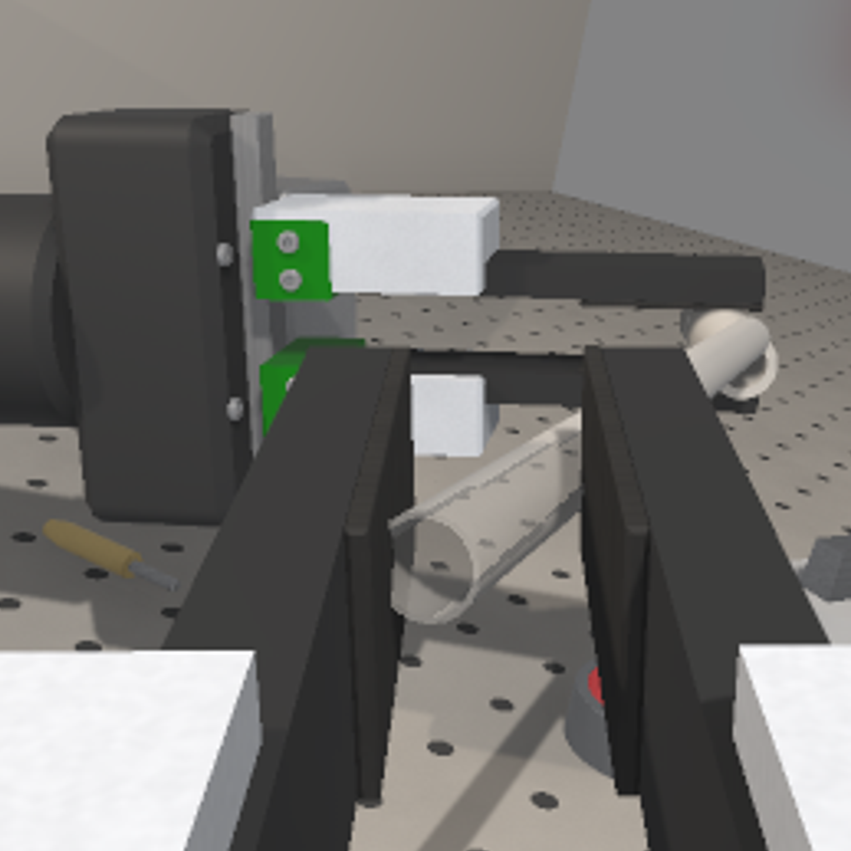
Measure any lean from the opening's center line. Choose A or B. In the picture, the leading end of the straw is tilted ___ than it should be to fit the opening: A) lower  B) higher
A
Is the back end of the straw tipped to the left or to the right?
left
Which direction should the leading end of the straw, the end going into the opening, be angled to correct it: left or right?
left
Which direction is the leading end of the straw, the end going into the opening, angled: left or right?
right
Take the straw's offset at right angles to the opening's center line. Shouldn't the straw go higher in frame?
No
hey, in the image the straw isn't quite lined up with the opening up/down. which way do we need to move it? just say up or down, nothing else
down
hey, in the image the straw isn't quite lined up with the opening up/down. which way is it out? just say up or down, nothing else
up
